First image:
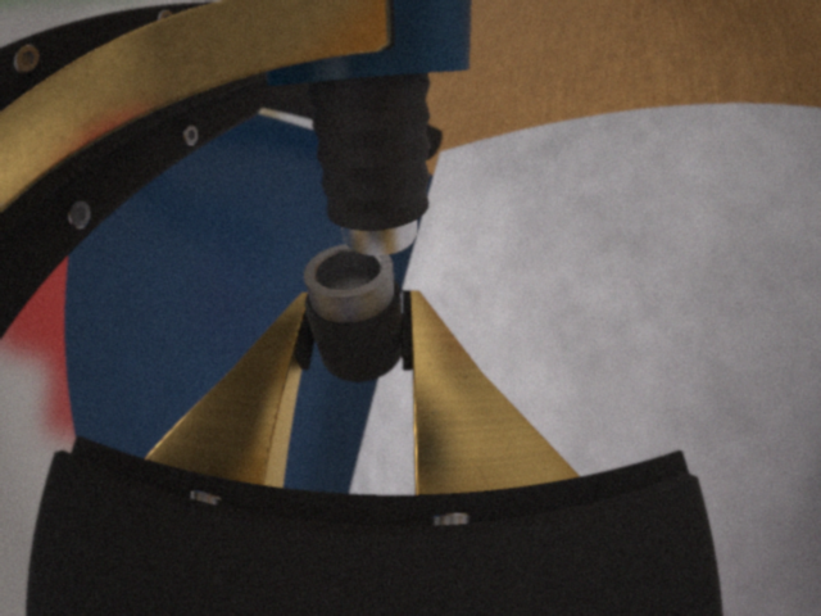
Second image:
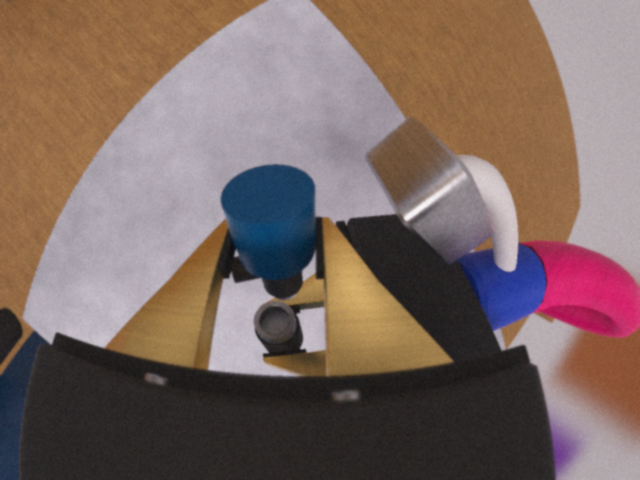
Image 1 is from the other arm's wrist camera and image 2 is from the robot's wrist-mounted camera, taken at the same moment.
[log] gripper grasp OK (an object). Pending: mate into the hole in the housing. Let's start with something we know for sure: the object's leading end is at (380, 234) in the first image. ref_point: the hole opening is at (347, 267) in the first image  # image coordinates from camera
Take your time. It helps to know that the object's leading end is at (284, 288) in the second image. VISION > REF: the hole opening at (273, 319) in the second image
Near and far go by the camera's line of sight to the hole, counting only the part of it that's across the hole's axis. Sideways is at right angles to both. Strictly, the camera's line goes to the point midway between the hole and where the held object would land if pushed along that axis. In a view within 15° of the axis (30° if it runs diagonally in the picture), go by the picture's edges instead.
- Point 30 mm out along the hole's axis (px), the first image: (327, 117)
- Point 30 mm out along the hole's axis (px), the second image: (257, 283)
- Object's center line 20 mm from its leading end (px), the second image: (278, 258)
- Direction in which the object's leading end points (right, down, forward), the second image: [-0.01, 0.66, 0.75]
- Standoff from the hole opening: 11.6 mm
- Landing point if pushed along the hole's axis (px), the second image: (288, 301)
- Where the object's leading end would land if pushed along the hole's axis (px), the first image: (384, 289)
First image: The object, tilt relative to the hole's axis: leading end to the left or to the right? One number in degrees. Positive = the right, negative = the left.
+1
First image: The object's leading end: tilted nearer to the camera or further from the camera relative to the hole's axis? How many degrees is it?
3° further
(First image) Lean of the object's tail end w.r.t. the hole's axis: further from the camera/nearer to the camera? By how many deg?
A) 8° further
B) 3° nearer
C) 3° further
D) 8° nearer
B
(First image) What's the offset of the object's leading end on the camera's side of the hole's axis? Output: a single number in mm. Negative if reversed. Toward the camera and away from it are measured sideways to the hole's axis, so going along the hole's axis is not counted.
+8.4
